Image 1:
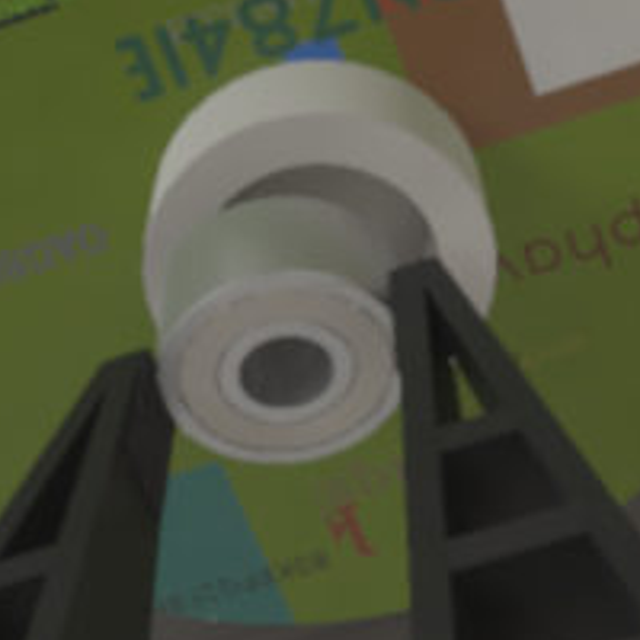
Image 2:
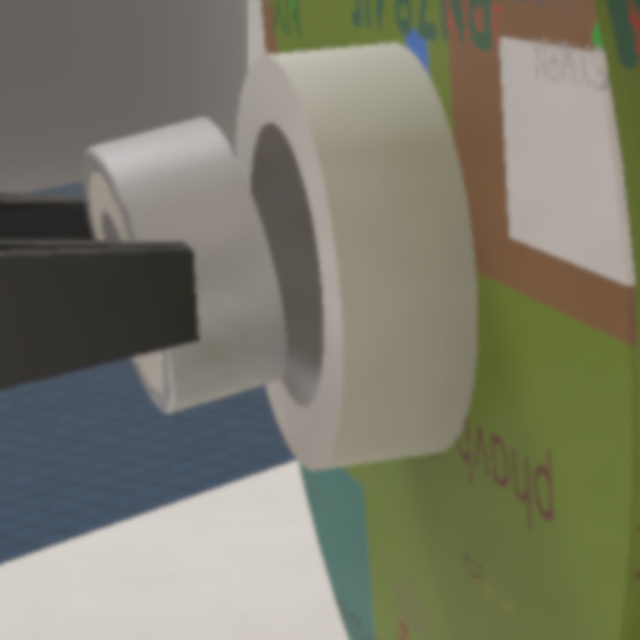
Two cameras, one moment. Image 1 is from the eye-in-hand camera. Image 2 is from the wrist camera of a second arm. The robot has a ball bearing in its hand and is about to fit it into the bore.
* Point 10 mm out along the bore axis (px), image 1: (321, 329)
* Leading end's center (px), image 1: (279, 292)
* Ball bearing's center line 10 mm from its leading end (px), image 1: (285, 364)
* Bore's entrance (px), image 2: (285, 266)
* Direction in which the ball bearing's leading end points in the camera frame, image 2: [0.92, -0.31, 0.23]
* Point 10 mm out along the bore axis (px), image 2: (178, 279)
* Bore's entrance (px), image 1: (319, 271)
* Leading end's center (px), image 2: (239, 250)
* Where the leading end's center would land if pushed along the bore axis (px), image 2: (273, 246)
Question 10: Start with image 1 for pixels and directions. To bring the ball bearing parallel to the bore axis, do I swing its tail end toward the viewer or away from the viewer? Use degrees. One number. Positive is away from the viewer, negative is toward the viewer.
-8
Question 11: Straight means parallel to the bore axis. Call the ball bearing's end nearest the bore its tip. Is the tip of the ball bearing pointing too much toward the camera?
Yes
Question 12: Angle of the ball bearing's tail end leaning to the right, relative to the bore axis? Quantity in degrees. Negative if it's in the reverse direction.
5
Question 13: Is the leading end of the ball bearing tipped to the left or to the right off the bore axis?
Left
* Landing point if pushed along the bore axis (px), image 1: (279, 273)
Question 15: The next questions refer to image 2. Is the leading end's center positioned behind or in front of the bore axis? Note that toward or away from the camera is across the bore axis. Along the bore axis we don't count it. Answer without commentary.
Behind
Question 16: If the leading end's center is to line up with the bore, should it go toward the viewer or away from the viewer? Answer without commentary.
Toward
